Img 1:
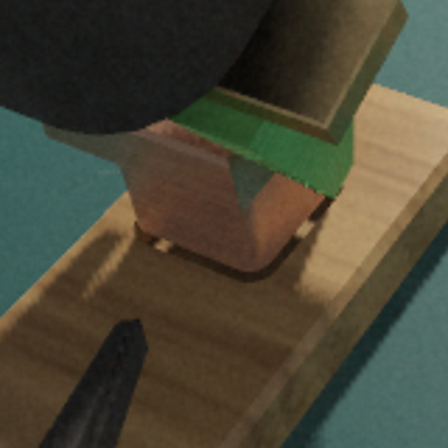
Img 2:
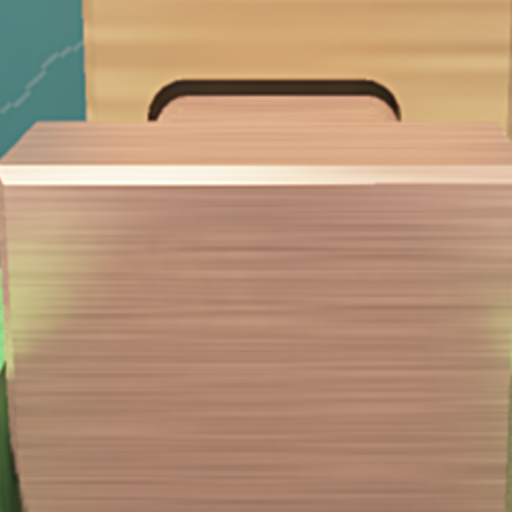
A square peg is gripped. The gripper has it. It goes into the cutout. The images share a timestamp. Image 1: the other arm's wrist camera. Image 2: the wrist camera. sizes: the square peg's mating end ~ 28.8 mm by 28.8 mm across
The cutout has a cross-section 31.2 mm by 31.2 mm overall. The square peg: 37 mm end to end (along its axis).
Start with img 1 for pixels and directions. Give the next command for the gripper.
It's lined up and straight, so guide it straight in.
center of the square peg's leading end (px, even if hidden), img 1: (239, 201)
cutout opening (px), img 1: (239, 205)
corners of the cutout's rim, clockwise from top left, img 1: (221, 130), (353, 177), (260, 290), (121, 234)
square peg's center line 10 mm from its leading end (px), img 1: (230, 164)
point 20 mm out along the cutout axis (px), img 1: (220, 129)
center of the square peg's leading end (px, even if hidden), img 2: (278, 207)
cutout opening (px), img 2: (274, 200)
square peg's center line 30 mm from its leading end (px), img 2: (266, 360)
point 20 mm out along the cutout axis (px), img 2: (267, 285)
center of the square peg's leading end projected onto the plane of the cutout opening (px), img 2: (278, 202)
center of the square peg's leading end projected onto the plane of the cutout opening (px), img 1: (240, 207)
